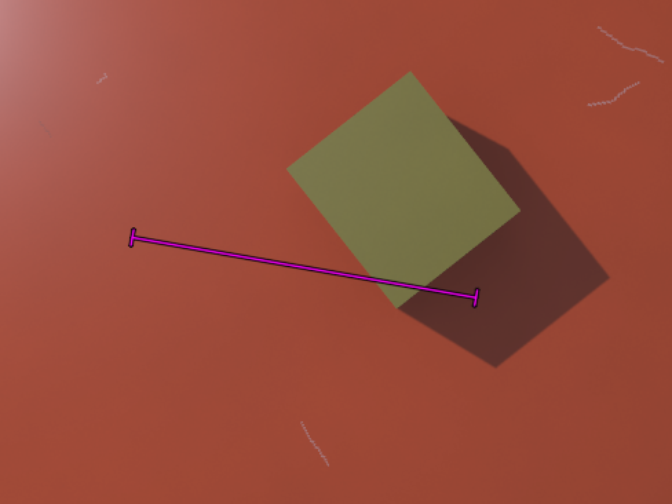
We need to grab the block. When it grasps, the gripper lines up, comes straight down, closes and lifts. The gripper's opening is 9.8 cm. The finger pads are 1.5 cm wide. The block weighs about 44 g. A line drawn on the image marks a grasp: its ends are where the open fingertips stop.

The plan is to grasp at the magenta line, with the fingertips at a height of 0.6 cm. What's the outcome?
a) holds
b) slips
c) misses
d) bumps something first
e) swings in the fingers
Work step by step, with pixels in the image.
Open fingertips: [132, 237] and [476, 297]
Way in: clear.
The fingers overlap it by 2.0 cm from their tips.
They meet a corner or a slope.
That's too steep for friction to hold.
Answer: b
